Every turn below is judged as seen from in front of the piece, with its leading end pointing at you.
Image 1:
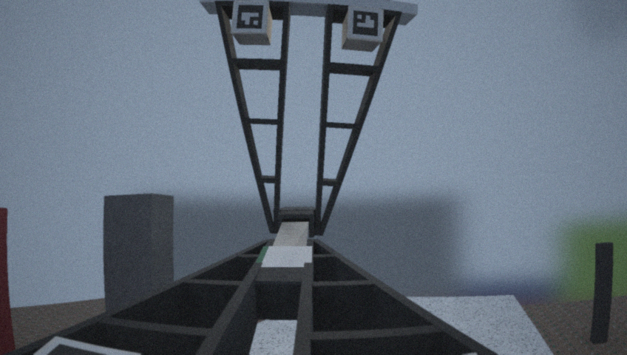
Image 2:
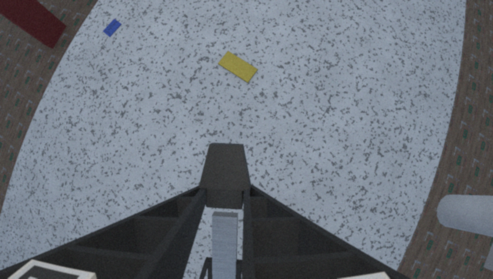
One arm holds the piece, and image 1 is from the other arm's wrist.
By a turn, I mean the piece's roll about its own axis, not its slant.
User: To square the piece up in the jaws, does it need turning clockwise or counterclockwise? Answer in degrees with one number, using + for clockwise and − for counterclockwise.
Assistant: +4
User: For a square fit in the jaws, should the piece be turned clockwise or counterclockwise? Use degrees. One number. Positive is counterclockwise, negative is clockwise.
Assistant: -4
